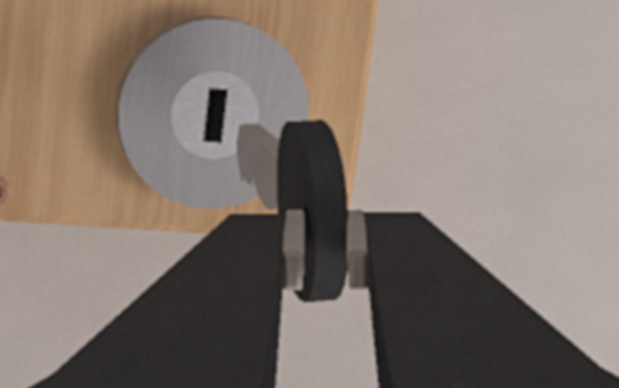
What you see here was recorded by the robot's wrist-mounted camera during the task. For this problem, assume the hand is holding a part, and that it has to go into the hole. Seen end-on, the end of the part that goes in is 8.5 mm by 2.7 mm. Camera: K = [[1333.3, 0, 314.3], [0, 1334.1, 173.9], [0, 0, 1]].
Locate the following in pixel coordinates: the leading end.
(245, 149)
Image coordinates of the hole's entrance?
(215, 115)
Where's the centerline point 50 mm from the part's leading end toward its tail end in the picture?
(328, 227)
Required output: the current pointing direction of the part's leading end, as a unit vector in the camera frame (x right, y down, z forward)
[-0.23, -0.19, 0.95]
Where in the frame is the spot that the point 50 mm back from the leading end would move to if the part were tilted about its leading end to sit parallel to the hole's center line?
(337, 241)
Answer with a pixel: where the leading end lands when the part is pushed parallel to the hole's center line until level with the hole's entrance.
(216, 119)
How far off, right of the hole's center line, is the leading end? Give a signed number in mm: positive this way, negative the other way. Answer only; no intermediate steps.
0.2
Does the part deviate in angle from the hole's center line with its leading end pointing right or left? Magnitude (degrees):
Right, 1 degree
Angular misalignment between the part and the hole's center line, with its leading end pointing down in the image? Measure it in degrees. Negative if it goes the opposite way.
2
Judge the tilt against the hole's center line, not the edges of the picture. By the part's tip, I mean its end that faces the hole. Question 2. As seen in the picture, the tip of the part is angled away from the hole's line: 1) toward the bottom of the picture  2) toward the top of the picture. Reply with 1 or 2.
1
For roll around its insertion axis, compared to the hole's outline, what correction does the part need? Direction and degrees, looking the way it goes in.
Clockwise 8°
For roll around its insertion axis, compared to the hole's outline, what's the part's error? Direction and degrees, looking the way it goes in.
Counterclockwise 8°
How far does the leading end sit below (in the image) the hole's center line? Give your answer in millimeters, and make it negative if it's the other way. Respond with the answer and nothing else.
0.7
